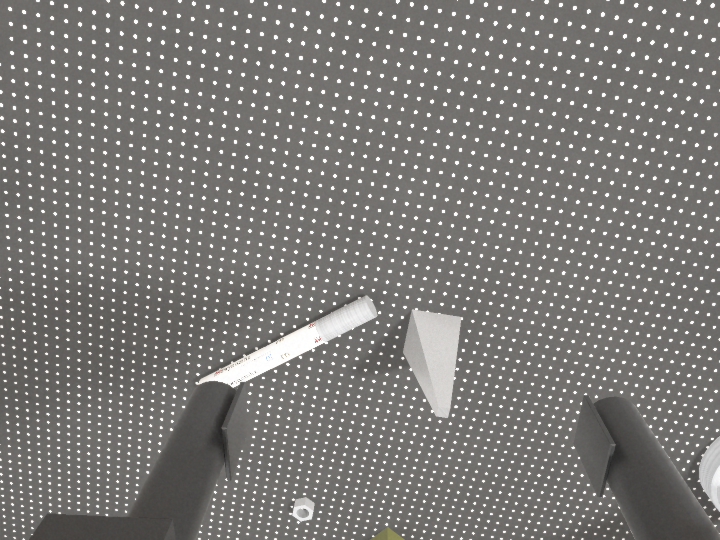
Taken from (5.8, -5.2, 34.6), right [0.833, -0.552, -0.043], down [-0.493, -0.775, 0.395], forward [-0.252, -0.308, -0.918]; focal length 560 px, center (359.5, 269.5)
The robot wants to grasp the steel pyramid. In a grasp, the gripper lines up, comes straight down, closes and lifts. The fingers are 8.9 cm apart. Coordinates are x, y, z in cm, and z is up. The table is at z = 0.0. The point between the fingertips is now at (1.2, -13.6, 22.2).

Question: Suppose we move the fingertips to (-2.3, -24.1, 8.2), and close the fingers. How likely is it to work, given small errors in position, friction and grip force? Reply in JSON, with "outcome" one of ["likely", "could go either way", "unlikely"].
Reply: {"outcome": "likely"}
